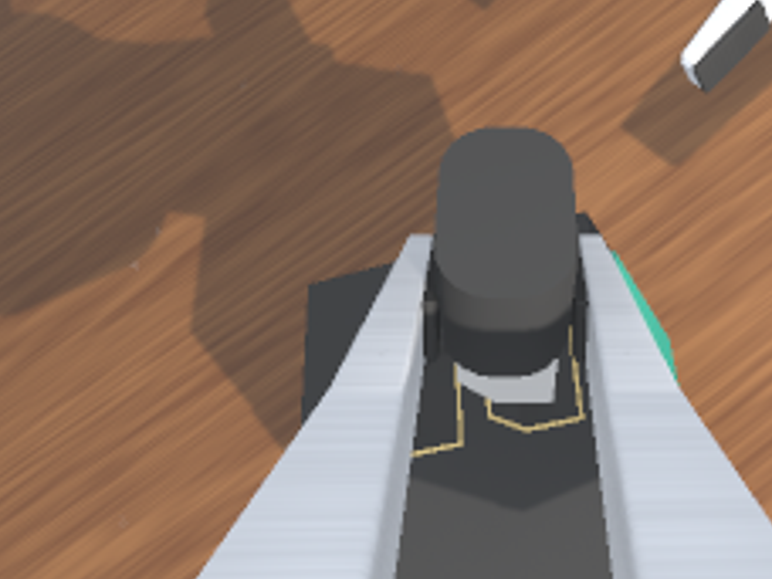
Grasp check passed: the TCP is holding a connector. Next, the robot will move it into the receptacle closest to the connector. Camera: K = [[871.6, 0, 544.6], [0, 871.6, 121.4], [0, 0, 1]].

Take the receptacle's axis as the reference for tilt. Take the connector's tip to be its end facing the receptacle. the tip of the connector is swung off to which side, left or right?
left

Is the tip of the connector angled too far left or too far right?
Too far left

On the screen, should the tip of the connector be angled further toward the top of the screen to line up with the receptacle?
Yes

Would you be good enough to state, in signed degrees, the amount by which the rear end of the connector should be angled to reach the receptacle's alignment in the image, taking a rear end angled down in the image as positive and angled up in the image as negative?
+5°

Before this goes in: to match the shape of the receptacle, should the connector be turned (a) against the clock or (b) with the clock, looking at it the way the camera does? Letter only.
a

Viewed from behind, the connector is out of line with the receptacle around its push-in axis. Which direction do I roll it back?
Counterclockwise
